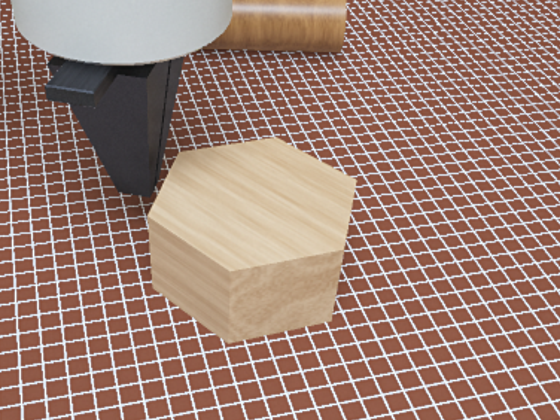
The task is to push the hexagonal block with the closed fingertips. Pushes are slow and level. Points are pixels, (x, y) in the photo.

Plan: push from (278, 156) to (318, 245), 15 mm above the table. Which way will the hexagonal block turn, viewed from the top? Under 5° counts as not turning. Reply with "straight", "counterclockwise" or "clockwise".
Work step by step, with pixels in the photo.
In the photo, it goes mostly down.
The center of mass is at (253, 234). Projected to the push's height, it's at (252, 244).
The push's line passes right of the center of mass.
Pushing down, right of the center of mass, turns it clockwise.
Answer: clockwise
